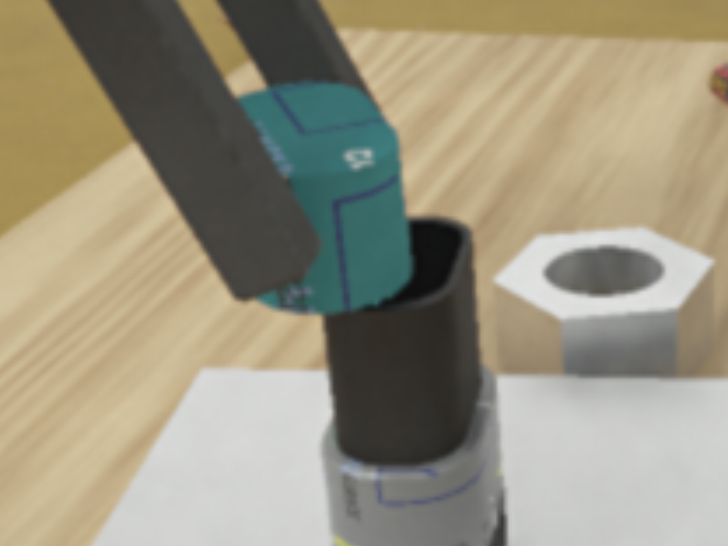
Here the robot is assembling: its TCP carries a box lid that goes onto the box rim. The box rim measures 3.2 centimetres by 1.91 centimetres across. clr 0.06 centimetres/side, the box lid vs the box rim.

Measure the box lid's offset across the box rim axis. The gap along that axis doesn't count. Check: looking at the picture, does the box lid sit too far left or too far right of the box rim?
Too far left
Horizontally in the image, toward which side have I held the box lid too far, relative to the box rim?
The left.
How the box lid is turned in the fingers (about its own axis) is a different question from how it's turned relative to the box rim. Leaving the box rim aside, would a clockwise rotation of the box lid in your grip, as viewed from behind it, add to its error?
No
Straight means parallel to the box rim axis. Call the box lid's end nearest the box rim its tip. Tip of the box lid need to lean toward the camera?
Yes
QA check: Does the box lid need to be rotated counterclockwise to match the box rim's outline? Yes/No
No
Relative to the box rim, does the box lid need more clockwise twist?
Yes.
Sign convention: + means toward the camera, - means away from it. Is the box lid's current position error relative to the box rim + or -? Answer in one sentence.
The error is -.
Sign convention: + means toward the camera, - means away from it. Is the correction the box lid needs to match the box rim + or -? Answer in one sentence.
The correction is +.
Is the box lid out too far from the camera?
Yes
